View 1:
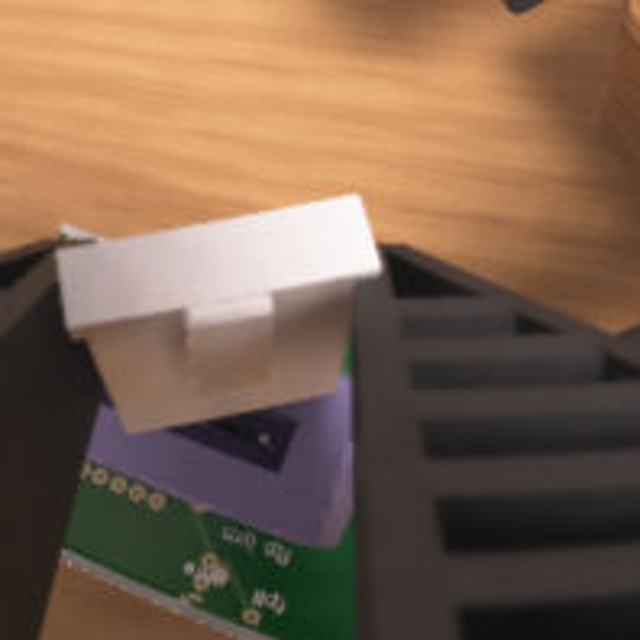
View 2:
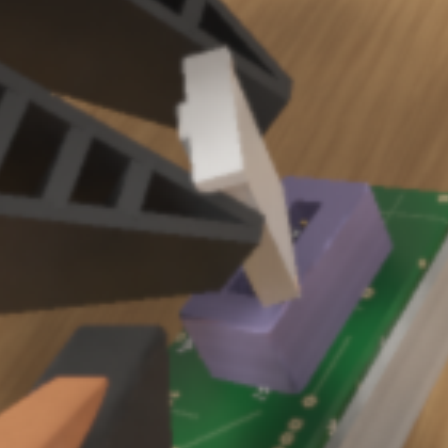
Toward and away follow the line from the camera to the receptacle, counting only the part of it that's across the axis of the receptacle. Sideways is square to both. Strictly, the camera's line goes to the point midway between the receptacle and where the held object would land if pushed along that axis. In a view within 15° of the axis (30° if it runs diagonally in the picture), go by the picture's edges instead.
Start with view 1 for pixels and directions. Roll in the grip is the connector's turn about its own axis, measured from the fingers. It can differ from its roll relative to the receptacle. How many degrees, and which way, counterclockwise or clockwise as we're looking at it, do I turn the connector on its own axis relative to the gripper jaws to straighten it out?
14.8 degrees clockwise

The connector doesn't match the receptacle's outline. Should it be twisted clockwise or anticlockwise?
clockwise

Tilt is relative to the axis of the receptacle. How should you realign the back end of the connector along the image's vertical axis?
Tilt it down

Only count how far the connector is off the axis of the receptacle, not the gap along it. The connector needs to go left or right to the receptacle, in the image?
Left

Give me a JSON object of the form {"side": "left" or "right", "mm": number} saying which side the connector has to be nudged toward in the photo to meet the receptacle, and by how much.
{"side": "left", "mm": 3}

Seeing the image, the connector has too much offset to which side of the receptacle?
The right

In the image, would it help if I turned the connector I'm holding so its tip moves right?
Yes

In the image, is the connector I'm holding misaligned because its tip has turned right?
No

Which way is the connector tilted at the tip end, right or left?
Left

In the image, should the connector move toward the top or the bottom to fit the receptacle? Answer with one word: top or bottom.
bottom

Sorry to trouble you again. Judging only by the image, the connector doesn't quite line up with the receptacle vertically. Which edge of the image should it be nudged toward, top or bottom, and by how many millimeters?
Bottom, 1 mm

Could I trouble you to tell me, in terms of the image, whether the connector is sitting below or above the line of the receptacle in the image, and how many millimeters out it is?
Above, 1 mm
